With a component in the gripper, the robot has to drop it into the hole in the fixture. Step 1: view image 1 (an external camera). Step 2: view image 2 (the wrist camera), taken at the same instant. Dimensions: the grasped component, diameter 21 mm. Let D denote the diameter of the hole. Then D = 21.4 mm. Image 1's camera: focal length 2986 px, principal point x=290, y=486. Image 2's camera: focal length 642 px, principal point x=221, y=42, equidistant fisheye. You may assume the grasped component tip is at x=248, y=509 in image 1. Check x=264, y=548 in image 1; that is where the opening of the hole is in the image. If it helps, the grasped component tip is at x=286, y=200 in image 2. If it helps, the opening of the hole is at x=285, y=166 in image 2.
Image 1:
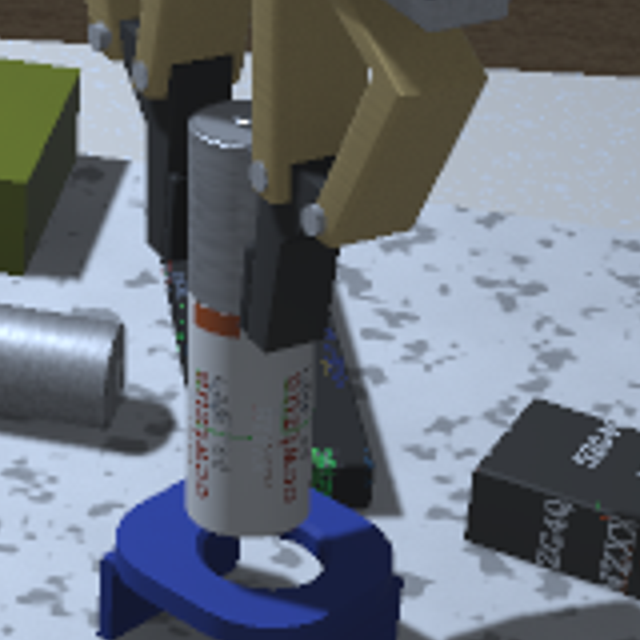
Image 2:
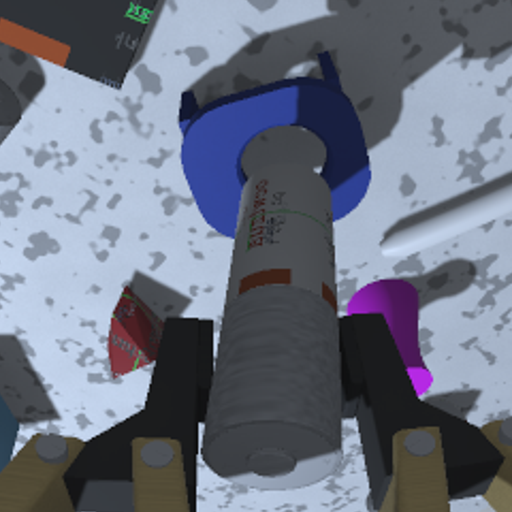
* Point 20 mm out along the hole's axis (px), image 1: x=273, y=451
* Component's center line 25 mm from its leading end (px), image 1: x=250, y=376
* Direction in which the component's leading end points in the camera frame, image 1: [-0.02, 0.88, 0.48]
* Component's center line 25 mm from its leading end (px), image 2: x=283, y=269
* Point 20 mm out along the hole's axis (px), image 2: x=293, y=214
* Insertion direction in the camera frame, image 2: [0.00, -0.35, 0.94]
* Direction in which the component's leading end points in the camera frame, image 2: [0.11, -0.35, 0.93]
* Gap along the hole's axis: 9 mm
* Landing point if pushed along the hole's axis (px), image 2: x=283, y=179
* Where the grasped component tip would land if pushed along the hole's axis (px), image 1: x=244, y=552
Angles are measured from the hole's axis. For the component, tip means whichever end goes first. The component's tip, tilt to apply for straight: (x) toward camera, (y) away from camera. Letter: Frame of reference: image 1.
y
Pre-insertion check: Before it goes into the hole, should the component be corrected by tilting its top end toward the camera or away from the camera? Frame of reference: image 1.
Its top end should be tilted 5° toward the camera.
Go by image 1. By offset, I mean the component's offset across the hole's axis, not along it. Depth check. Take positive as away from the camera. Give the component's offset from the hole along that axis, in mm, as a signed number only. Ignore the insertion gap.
-2
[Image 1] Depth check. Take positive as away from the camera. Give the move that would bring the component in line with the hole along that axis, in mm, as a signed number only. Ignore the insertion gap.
+2
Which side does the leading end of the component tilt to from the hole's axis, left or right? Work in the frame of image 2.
Right
